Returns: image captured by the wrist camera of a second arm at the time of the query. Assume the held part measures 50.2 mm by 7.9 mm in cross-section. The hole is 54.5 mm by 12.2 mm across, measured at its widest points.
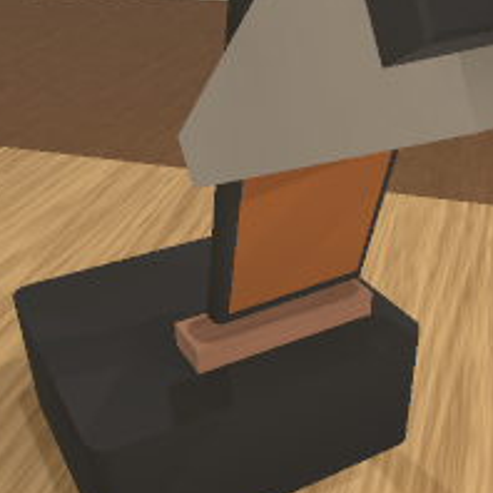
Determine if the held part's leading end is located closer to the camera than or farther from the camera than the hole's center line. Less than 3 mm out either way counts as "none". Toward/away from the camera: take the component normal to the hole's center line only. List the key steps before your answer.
Leading end at (286, 293), hole at (276, 307)
Gap along the axis ≈ 2.2 mm
Pushed straight in, it lands at (286, 299)
Its miss has a component of 7.9 px farther from the camera
Scale that way ≈ 1.91 px/mm
Offset = 7.9 / 1.91 = 4.1 mm
=> farther
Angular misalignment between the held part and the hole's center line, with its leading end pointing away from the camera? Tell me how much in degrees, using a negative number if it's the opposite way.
16
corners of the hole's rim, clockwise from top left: (181, 324), (342, 273), (365, 291), (199, 346)
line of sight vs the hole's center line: 56 degrees
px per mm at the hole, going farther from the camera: 1.9
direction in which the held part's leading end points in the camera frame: [-0.12, 0.64, 0.76]
